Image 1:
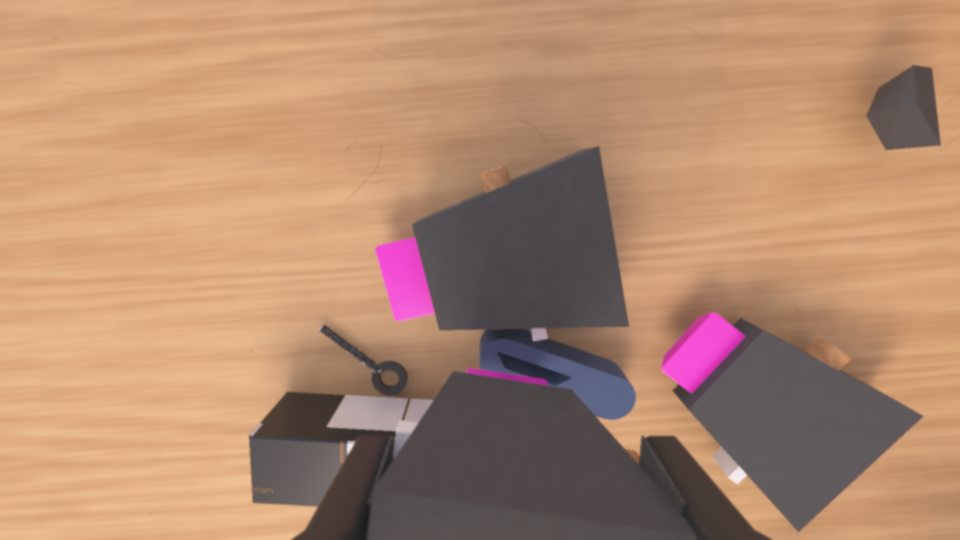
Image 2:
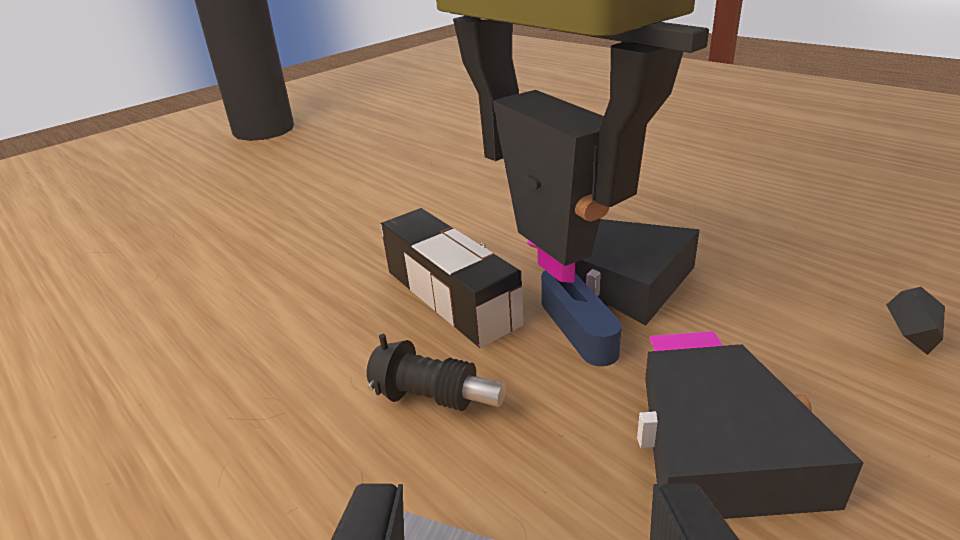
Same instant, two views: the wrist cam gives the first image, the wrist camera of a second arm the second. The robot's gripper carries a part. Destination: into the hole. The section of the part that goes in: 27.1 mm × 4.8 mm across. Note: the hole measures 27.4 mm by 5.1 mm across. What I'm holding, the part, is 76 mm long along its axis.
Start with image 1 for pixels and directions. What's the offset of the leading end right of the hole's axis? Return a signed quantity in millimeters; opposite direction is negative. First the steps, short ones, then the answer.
Leading end at [505, 379], hole at [532, 370]
Gap along the axis ≈ 5.0 mm
Pushed straight in, it lands at [505, 373]
Its miss has a component of 27.5 px left
Scale that way ≈ 2.89 px/mm
Offset = 27.5 / 2.89 = 9.5 mm
=> -9.5
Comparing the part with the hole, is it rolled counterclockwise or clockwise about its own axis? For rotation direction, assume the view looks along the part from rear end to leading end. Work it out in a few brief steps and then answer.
Across its leading end, its midline runs from [468, 374] to [542, 385]
Matched to the hole, that would run from [470, 367] to [540, 391]
So it's rolled about 11° counterclockwise
=> Counterclockwise
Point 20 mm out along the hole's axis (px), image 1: [539, 398]
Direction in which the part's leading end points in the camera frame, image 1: [0.00, -0.21, 0.98]
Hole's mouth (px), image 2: [569, 287]
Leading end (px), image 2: [552, 271]
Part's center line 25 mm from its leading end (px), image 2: [553, 224]
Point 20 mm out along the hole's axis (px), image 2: [569, 250]
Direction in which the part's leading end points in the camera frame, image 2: [0.06, 0.84, 0.54]
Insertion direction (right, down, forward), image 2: [0.07, 0.84, 0.54]
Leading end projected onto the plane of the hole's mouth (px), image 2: [553, 280]
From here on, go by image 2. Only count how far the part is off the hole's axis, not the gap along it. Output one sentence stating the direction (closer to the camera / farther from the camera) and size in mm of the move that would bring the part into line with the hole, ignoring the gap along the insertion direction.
Move it 5.9 mm closer to the camera.
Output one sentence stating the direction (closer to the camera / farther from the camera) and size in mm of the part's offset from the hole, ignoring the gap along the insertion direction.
The part is 5.9 mm farther from the camera.
